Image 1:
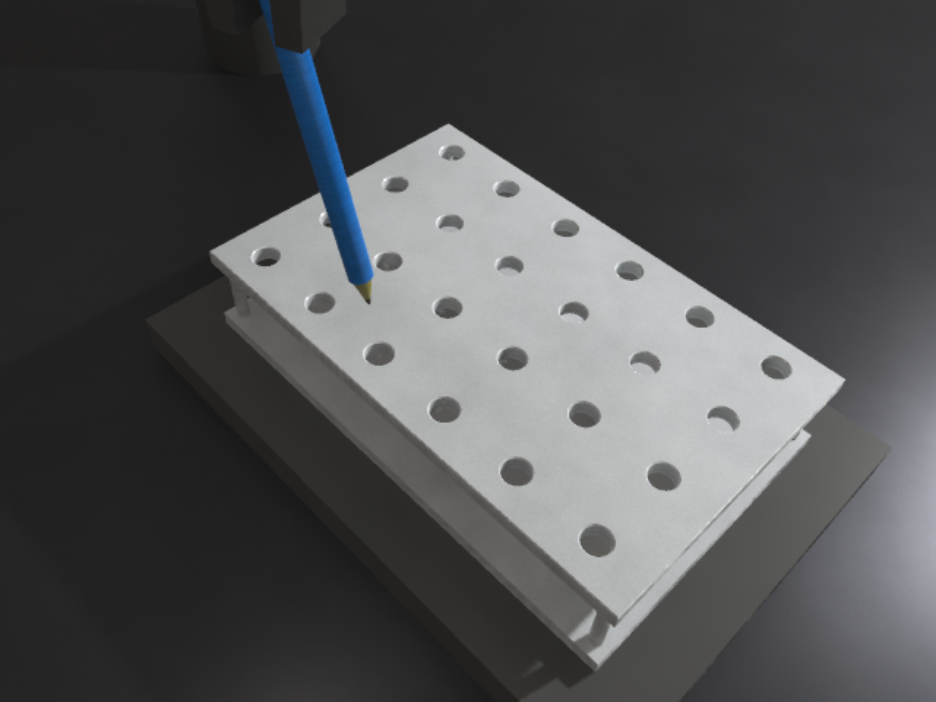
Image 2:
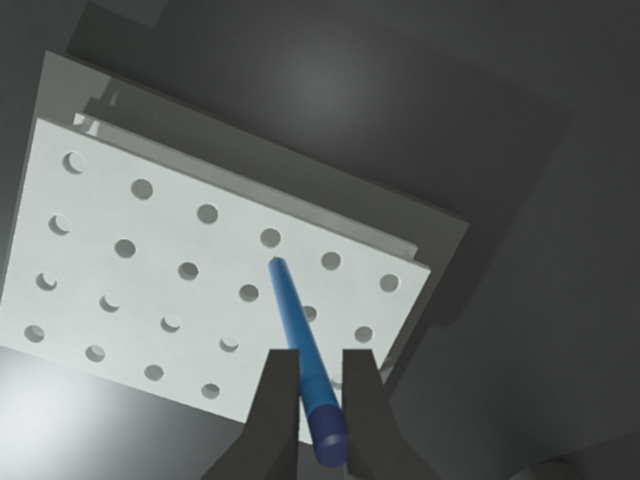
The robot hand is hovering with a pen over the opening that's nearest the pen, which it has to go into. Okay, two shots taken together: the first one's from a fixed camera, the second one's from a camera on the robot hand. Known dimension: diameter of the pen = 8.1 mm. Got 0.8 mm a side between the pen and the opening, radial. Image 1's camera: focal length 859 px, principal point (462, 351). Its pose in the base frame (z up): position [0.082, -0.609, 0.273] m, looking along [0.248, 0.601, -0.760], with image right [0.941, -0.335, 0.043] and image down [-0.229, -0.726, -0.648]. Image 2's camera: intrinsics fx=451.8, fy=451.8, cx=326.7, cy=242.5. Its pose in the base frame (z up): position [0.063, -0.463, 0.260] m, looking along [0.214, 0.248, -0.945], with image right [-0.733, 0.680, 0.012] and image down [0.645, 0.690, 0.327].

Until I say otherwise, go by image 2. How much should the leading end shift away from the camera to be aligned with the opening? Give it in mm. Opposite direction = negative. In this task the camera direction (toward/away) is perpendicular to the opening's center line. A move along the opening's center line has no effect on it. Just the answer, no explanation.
-0.5
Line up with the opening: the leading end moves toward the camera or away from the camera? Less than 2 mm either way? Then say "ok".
ok
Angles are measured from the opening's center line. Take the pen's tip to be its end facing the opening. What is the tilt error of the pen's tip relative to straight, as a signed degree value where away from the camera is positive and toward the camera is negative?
+4.1°
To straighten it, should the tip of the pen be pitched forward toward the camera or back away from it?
The tip should be pitched forward toward the camera.
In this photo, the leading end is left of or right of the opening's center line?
right
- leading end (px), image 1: (369, 303)
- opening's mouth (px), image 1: (379, 353)
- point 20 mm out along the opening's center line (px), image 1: (377, 312)
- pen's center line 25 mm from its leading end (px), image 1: (350, 241)
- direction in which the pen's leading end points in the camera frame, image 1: [0.15, 0.70, 0.70]
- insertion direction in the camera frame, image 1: [-0.04, 0.65, 0.76]
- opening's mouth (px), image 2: (270, 238)
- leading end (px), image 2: (274, 256)
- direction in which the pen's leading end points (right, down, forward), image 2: [-0.21, -0.31, 0.93]
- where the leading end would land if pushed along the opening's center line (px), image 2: (278, 241)
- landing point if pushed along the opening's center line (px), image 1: (371, 346)
